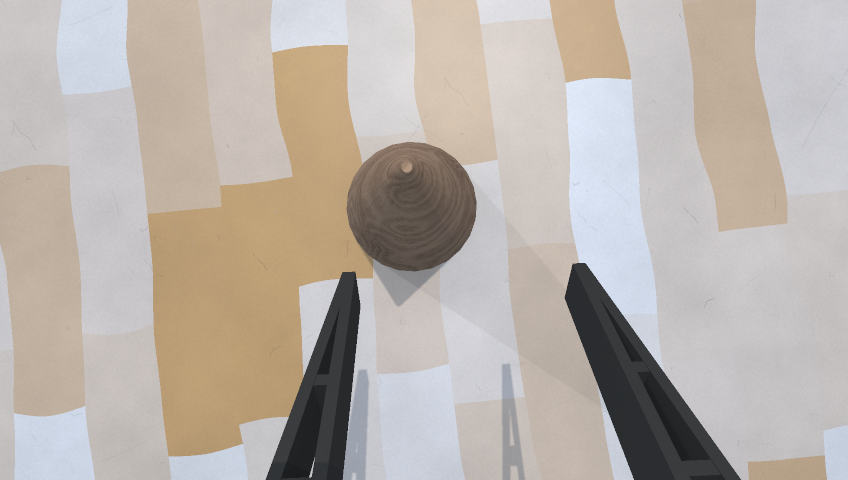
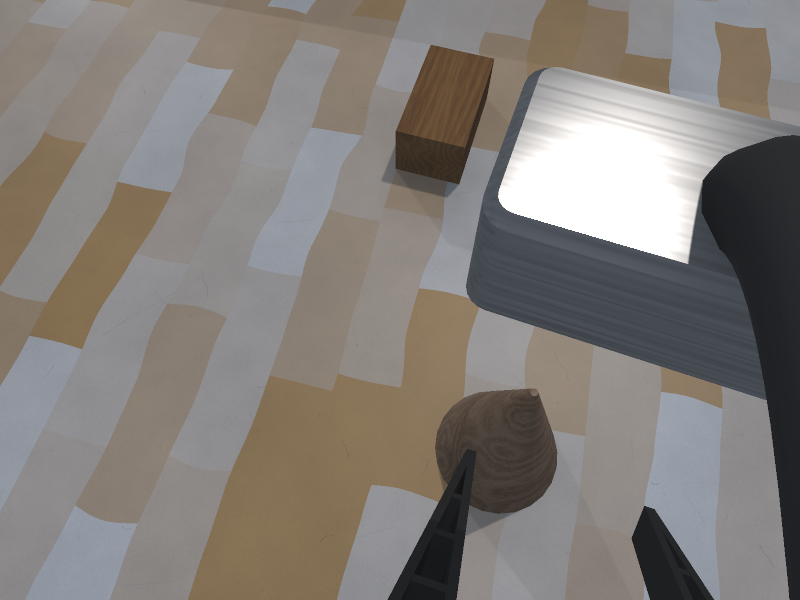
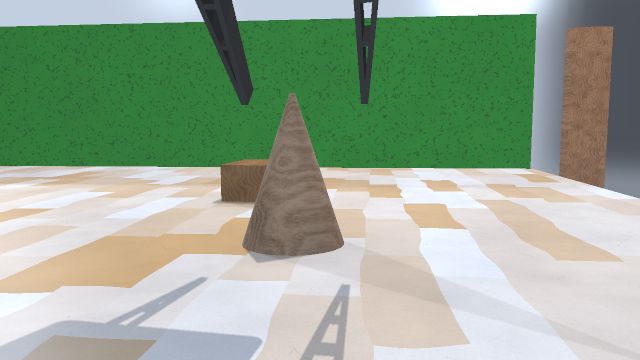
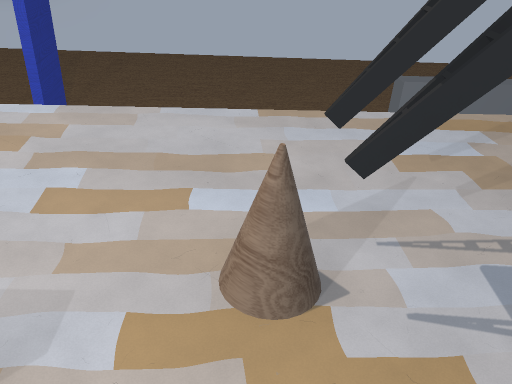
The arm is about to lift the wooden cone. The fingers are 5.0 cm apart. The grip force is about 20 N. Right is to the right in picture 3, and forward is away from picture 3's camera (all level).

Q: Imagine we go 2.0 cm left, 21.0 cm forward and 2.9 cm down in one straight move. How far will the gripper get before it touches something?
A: All the way
